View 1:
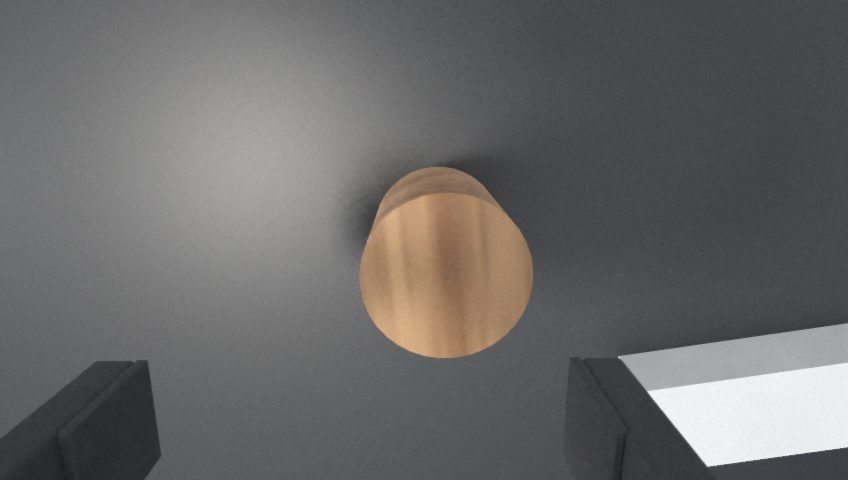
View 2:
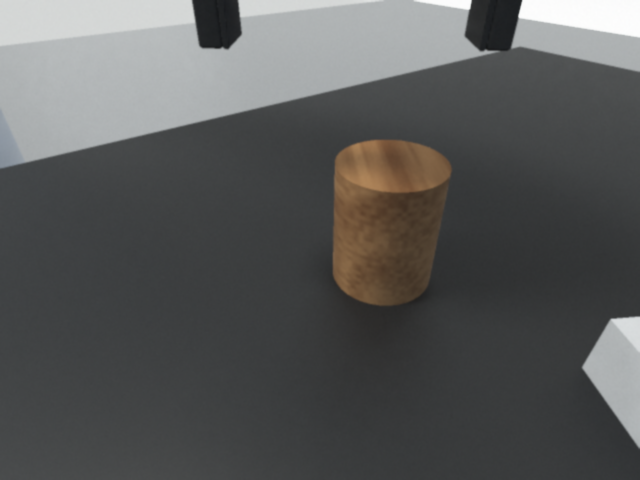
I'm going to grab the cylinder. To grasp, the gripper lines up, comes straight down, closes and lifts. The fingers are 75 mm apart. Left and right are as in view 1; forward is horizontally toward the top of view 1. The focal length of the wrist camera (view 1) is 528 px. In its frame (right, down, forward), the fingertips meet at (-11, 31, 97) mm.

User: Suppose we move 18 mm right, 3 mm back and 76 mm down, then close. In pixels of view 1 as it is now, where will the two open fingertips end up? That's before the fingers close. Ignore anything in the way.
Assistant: (325, 284) and (555, 283)

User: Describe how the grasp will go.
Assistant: It's held firmly, and lifts cleanly.
